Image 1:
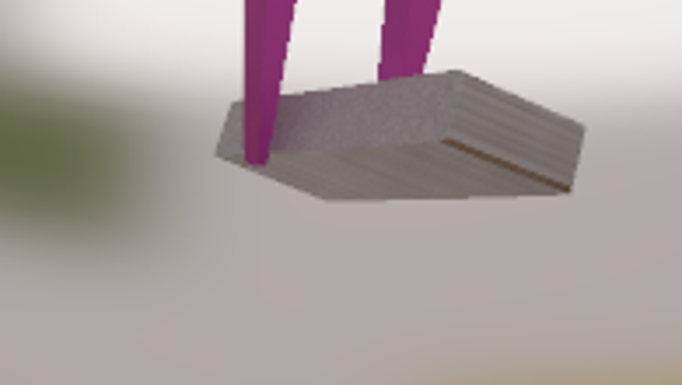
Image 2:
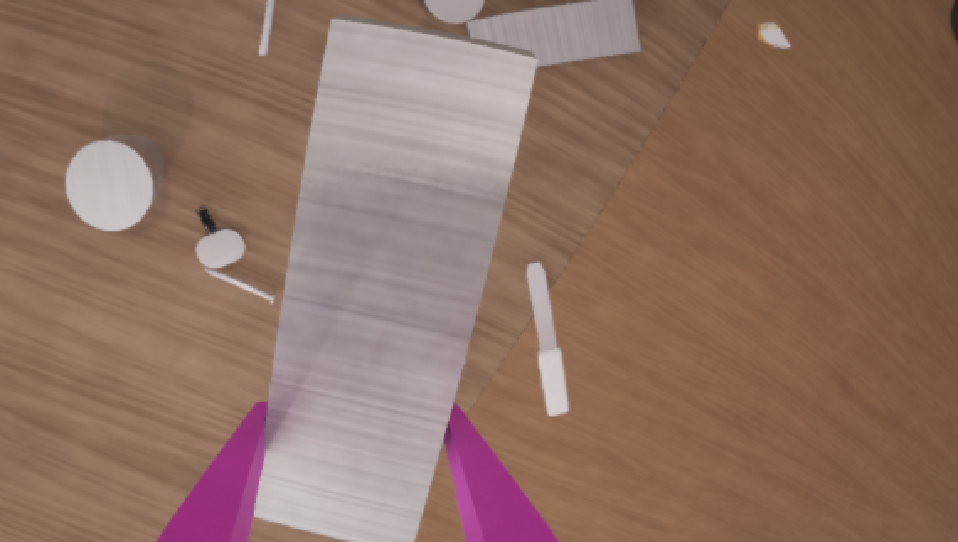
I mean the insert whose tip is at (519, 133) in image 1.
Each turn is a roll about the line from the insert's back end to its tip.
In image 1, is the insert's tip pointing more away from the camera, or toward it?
Toward
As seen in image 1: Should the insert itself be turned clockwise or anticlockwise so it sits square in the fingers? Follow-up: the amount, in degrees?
Anticlockwise, 10°
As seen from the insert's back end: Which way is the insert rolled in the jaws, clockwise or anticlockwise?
Anticlockwise
